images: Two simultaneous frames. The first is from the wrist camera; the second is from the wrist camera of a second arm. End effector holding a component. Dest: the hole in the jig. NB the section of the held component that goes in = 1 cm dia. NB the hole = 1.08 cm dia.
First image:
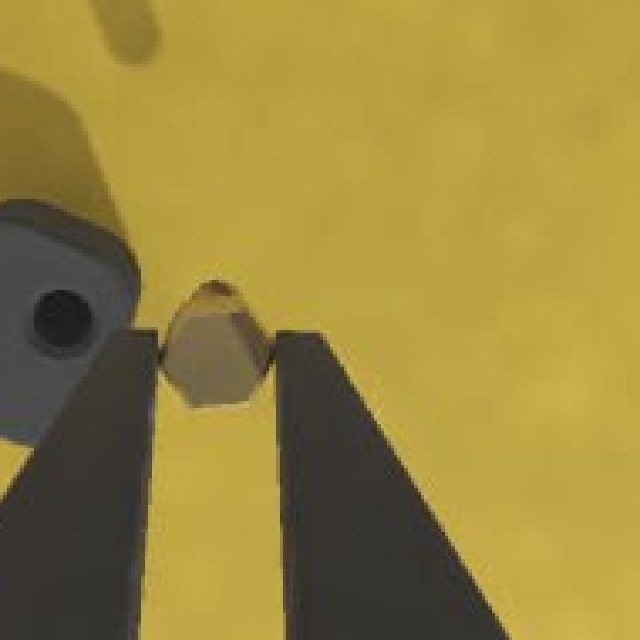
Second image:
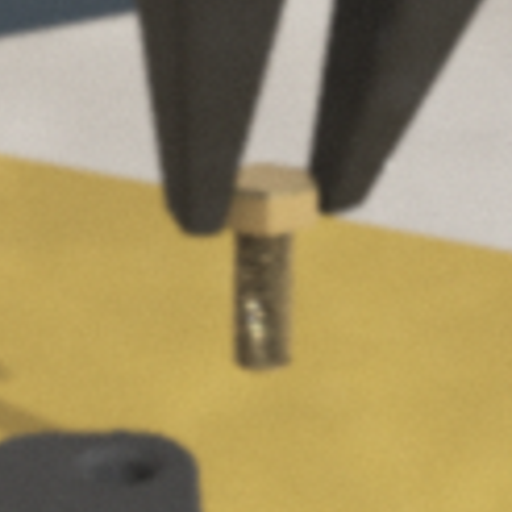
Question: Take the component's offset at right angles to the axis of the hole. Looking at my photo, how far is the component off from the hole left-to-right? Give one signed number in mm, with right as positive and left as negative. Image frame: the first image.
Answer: +28.0 mm

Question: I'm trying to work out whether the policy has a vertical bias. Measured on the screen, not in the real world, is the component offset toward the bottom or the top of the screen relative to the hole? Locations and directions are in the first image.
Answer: Top

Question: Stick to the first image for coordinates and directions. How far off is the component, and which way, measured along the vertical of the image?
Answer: 5.2 mm toward the top
